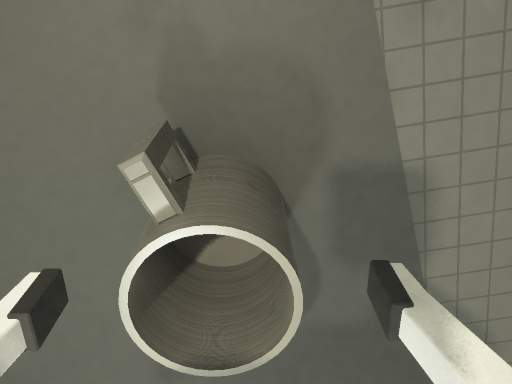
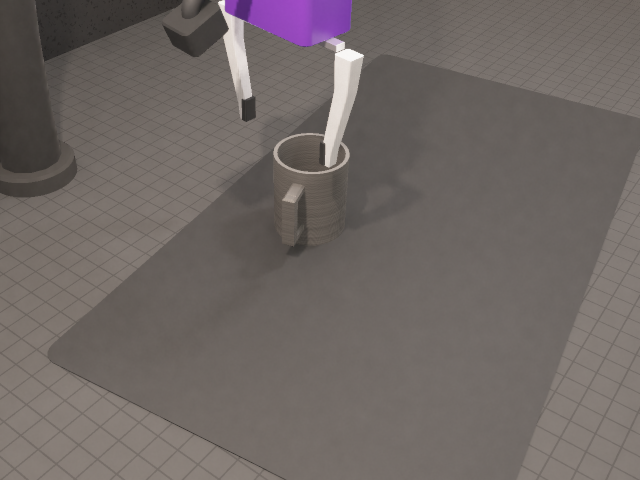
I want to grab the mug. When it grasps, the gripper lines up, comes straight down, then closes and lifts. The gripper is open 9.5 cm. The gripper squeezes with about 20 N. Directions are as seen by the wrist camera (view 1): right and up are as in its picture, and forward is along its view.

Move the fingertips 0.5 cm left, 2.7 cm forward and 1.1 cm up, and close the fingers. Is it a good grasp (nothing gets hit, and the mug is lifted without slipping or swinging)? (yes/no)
no
